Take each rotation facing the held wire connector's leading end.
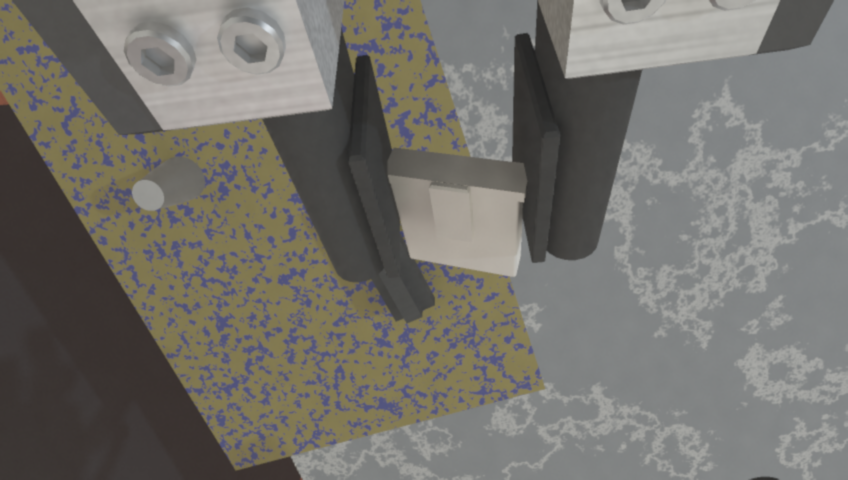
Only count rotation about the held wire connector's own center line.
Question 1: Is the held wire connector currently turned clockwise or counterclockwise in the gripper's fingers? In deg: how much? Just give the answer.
counterclockwise, 19.0 deg
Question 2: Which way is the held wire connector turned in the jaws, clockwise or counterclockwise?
counterclockwise
